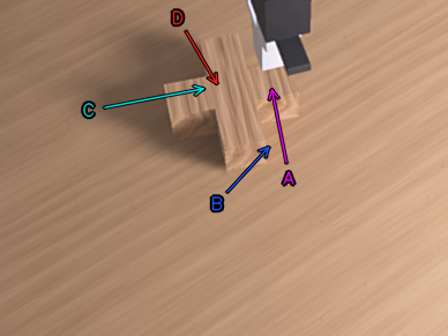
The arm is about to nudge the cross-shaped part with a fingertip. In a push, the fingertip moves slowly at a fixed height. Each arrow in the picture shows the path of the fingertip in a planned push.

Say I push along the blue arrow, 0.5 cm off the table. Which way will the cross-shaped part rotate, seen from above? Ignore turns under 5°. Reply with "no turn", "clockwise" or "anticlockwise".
anticlockwise
